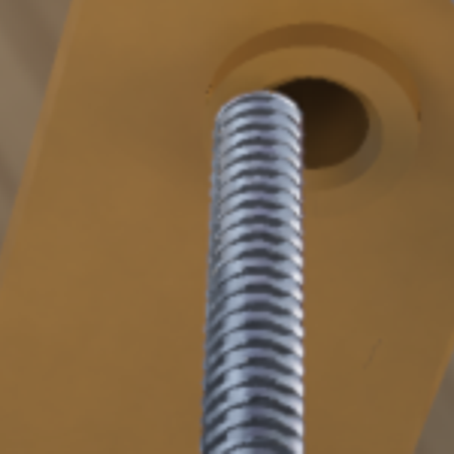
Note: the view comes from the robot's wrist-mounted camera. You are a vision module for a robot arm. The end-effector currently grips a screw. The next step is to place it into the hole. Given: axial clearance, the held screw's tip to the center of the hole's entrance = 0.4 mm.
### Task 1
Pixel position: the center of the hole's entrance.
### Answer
(310, 134)
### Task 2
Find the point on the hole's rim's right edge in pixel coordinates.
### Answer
(367, 140)
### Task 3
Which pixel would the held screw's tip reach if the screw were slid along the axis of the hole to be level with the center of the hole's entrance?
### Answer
(259, 115)
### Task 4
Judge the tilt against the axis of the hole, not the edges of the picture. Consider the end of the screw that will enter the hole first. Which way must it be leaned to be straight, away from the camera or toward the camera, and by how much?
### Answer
Away from the camera, 3°
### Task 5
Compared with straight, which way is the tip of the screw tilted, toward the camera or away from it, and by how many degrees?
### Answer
Toward the camera, 3°
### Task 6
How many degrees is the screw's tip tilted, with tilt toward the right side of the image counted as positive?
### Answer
-6°
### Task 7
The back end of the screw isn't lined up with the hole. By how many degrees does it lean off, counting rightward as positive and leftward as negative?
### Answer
+6°
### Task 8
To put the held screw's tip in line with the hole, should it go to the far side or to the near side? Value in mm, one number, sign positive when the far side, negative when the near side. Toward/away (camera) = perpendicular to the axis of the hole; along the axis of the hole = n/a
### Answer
0.9
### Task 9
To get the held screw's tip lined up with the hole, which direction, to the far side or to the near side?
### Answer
Far side
